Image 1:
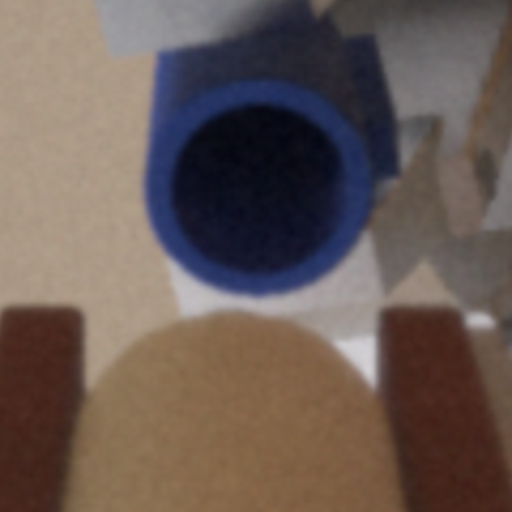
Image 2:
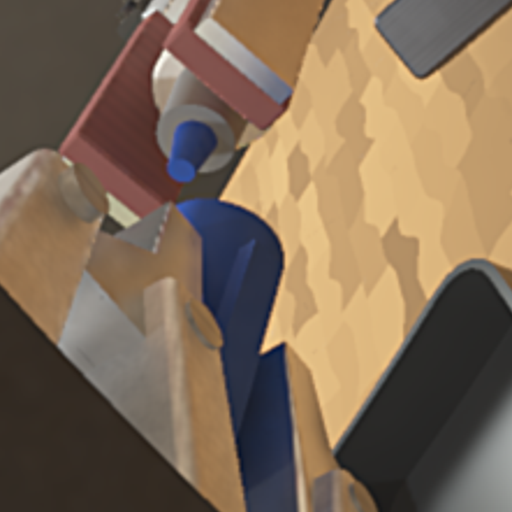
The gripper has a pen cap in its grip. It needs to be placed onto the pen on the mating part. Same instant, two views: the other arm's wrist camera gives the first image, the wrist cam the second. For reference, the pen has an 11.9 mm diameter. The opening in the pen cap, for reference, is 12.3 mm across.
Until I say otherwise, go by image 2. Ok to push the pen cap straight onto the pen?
No. Move the pen cap 8.0 mm left and 1.1 mm to the near side. Then slide it straight on.
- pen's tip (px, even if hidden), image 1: (230, 348)
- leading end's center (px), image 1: (258, 190)
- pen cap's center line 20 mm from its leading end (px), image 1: (254, 114)
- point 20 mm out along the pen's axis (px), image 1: (228, 252)
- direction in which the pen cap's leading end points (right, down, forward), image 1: [0.00, 0.39, -0.92]
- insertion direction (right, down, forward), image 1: [0.00, 0.39, -0.92]
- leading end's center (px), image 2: (219, 250)
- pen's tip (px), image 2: (181, 170)
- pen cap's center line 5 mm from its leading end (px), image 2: (209, 277)
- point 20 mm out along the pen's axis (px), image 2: (134, 274)
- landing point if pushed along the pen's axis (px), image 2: (237, 200)
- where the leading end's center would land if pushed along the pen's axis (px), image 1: (261, 234)
